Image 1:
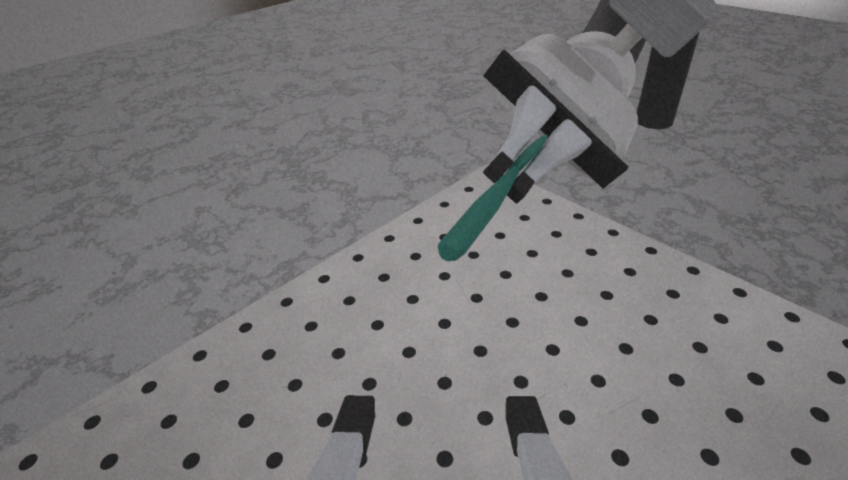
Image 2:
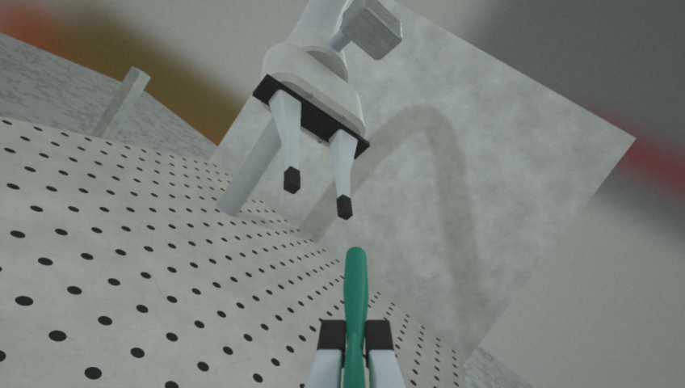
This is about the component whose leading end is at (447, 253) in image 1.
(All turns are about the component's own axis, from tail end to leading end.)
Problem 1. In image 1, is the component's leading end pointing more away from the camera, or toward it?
toward
